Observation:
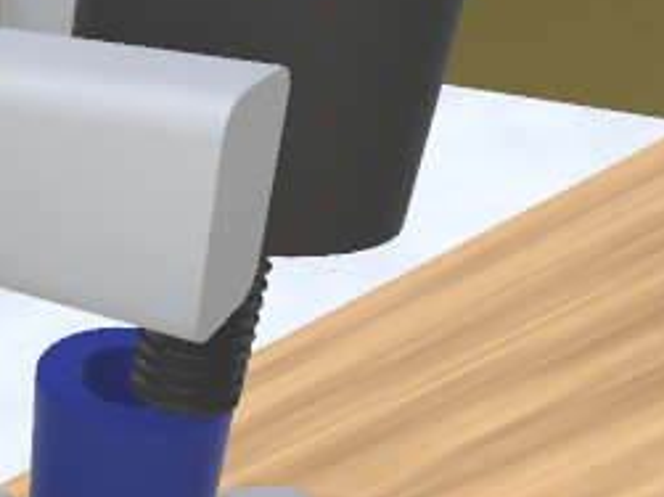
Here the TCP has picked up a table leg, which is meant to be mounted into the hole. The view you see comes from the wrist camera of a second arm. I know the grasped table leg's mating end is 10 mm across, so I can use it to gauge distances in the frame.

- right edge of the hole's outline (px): (193, 383)
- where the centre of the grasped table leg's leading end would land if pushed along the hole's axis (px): (183, 396)
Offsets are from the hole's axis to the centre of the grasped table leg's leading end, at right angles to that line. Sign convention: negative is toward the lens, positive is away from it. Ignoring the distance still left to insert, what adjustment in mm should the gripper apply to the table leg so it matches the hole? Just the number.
2.5
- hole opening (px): (135, 375)
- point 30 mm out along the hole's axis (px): (177, 35)
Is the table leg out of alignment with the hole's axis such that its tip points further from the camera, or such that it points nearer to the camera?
nearer
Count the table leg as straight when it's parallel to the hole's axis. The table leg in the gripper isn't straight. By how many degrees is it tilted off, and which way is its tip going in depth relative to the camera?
4°, tip toward the camera
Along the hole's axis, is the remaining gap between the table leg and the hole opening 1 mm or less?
yes
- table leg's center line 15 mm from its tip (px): (214, 231)
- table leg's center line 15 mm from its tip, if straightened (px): (209, 235)
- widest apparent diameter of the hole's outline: 116 px
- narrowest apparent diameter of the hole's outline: 60 px
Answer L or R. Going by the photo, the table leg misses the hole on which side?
R
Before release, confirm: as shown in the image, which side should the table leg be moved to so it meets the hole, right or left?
Left
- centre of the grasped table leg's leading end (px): (183, 392)
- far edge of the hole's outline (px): (140, 347)
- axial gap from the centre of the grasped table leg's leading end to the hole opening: 0.5 mm
